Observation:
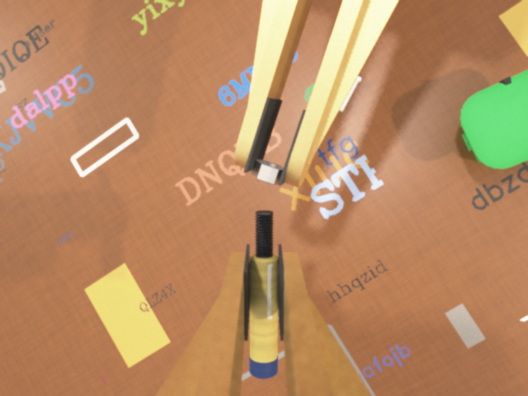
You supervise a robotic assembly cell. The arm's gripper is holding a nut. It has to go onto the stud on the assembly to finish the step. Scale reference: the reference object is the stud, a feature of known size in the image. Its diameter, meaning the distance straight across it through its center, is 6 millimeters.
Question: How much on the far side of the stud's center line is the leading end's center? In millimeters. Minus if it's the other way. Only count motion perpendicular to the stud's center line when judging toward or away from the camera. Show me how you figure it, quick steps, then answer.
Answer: Leading end at (266, 179), stud at (264, 211)
Gap along the axis ≈ 9.8 mm
Pushed straight on, it lands at (266, 209)
Its miss has a component of 2.2 px farther from the camera
Scale that way ≈ 0.59 px/mm
Offset = 2.2 / 0.59 = 3.7 mm
So: 3.7

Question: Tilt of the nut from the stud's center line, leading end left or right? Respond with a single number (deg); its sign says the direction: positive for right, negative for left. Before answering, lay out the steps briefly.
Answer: Leading end at (266, 179)
10 mm back along its center line: (276, 150)
If it were straight, that would be at (266, 148)
The difference has a component of 9.6 px right
At about 3.14 px/mm, that's 9.6 / 3.14 = 3.1 mm
Its tail end leans asin(3.1 / 10) = 18° that way, so its leading end points left
So: -18

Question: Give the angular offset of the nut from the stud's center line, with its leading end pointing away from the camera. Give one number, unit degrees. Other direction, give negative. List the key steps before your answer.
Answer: If it were straight, the nut would be seen about 83° from end-on
It's seen about 79° from end-on
Its tail end leans 83 - 79 = 4° closer to the camera, so its leading end points farther from the camera
So: 4

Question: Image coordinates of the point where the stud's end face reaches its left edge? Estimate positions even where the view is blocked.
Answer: (255, 211)

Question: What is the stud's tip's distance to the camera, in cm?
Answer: 16.2 cm

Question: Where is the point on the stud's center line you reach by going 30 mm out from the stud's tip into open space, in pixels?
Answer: (264, 116)

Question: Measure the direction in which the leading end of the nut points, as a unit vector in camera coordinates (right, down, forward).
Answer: [-0.31, 0.93, 0.22]

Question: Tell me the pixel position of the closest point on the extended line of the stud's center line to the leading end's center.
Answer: (264, 181)
